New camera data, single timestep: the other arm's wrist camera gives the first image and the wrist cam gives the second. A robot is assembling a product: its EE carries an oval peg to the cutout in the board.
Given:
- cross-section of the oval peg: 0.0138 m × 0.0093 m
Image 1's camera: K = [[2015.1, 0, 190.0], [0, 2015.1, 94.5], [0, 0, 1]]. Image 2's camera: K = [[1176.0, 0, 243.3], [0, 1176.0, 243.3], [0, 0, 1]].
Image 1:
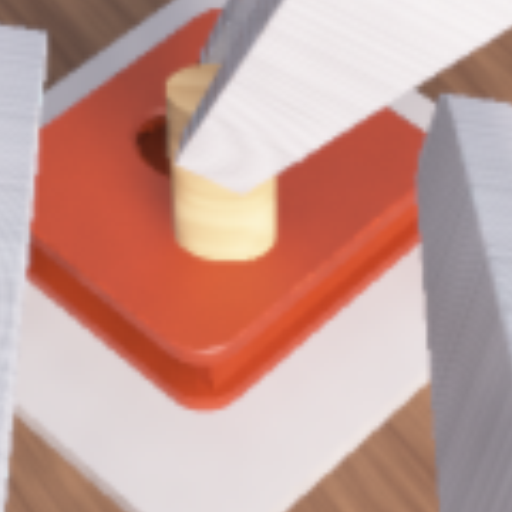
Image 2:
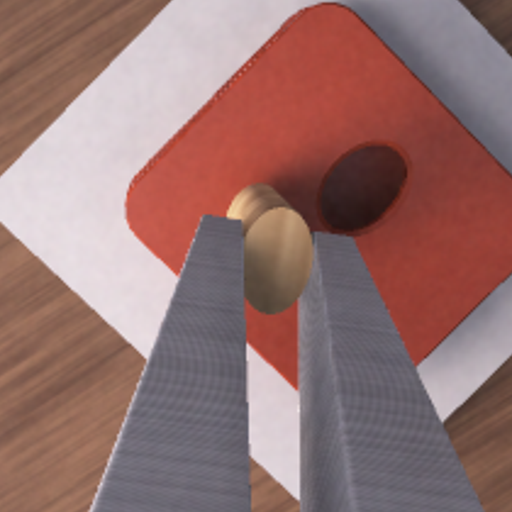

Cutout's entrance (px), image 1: [182, 144]
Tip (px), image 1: [224, 234]
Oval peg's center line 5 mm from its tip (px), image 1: [223, 210]
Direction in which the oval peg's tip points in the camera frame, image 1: [0.03, 0.69, 0.72]
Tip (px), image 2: [255, 228]
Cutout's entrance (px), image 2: [364, 188]
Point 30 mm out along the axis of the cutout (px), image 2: [407, 215]
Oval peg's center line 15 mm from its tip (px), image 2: [265, 244]
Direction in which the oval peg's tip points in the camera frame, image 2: [-0.08, -0.16, 0.98]
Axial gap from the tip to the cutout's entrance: 0.2 mm
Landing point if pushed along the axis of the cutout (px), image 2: [255, 228]
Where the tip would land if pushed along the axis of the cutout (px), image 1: [224, 234]

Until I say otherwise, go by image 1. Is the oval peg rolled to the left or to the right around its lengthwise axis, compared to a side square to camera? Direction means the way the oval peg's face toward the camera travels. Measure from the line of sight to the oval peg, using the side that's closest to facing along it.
Left

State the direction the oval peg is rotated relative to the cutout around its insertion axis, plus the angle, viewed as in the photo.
counterclockwise, 35°

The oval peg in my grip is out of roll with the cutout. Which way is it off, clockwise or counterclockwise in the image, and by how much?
Counterclockwise, by 35°.

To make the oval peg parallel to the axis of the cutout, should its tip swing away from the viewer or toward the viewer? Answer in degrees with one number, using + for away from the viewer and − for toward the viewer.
0

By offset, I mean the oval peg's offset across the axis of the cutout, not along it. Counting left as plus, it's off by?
-5.3 mm

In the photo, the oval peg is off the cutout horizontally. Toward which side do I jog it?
The left side

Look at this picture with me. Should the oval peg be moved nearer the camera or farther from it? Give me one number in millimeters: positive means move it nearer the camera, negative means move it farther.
-16.7 mm

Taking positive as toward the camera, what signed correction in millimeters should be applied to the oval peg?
-16.7 mm
